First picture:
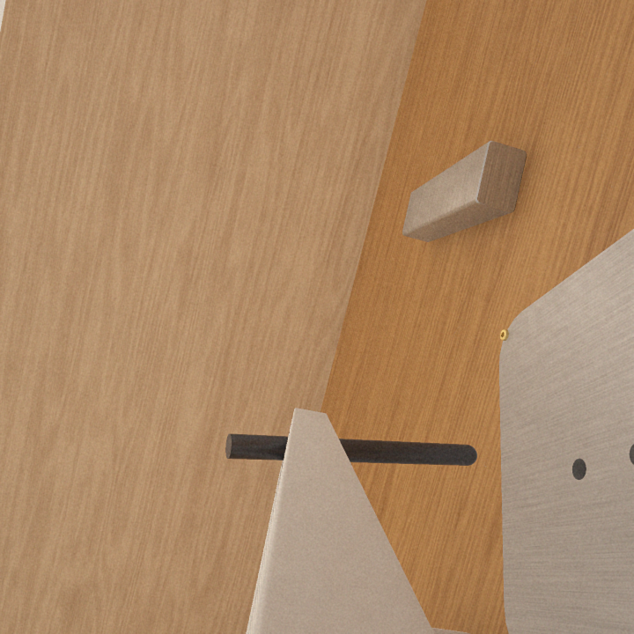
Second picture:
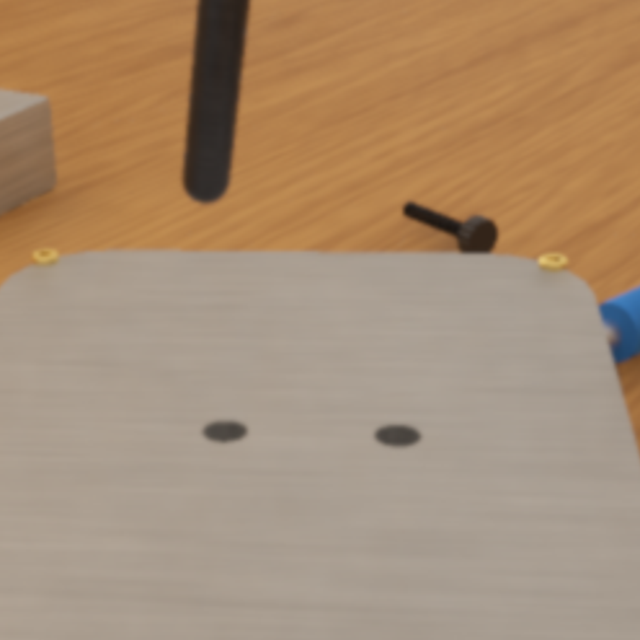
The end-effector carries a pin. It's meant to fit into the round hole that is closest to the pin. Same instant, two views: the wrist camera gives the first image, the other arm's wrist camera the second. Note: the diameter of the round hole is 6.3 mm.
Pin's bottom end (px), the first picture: (474, 455)
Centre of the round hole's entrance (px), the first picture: (579, 469)
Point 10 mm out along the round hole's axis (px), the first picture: (549, 463)
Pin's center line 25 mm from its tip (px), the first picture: (399, 452)
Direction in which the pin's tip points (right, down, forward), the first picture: [0.93, 0.12, 0.36]
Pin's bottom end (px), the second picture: (203, 200)
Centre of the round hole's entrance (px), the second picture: (225, 431)
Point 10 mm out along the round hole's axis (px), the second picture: (223, 364)
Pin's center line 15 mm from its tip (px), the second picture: (215, 86)
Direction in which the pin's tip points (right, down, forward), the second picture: [-0.08, 0.72, 0.69]
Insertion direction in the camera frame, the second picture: [0.04, 0.84, 0.53]
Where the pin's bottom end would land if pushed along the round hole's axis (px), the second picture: (211, 436)
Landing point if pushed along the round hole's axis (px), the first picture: (575, 475)
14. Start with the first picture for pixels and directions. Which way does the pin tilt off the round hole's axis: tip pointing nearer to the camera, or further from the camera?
Further
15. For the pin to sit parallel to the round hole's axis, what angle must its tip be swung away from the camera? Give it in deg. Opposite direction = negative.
-11
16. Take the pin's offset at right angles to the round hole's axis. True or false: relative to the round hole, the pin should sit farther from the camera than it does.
False
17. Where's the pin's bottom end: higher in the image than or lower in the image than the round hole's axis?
Lower
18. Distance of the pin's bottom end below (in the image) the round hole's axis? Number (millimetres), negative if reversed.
+2.1
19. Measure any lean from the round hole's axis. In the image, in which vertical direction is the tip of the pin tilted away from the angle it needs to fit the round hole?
Up
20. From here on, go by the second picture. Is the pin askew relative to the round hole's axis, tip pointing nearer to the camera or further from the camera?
Further
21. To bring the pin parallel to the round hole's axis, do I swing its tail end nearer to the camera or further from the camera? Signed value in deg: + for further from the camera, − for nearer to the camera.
+11
